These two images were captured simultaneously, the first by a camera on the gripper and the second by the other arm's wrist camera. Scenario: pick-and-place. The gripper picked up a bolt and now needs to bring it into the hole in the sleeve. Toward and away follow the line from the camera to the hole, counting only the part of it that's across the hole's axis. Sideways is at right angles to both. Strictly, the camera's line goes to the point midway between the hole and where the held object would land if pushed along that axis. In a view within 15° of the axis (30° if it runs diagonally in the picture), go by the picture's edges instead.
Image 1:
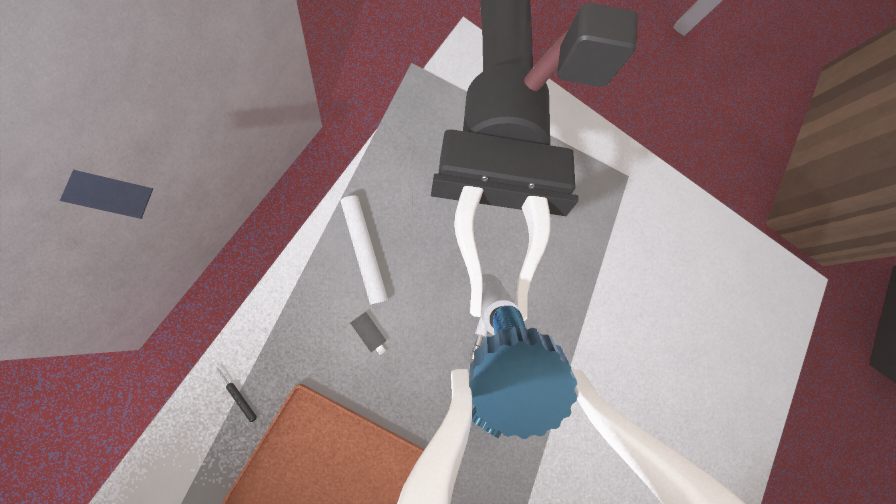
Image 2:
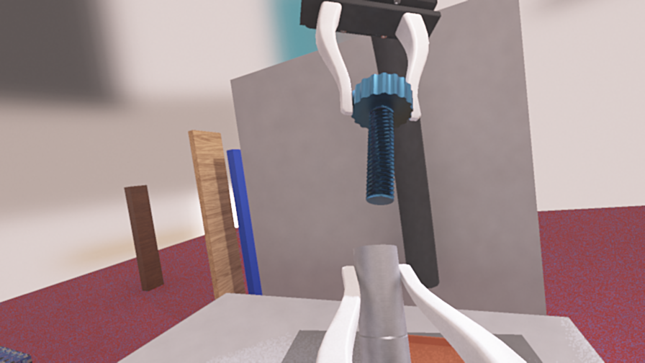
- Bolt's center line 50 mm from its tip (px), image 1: (516, 361)
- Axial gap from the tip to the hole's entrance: 24 mm
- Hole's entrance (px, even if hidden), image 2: (374, 248)
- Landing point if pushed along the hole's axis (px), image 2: (384, 245)
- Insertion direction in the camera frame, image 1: [-0.05, -0.21, 0.98]
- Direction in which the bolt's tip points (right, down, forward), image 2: [-0.09, 0.93, -0.37]
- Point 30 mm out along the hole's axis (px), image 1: (513, 338)
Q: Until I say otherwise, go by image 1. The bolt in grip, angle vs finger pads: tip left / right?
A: Right
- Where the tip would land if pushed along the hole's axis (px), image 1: (499, 304)
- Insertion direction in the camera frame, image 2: [0.03, 0.94, -0.35]
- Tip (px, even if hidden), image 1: (507, 318)
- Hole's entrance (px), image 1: (502, 318)
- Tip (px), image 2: (379, 200)
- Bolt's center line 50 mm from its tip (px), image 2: (381, 124)
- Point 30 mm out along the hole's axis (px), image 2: (369, 196)
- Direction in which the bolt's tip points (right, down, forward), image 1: [0.08, -0.22, 0.97]
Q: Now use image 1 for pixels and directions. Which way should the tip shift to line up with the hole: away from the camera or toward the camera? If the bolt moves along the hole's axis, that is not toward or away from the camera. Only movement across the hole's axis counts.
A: Away
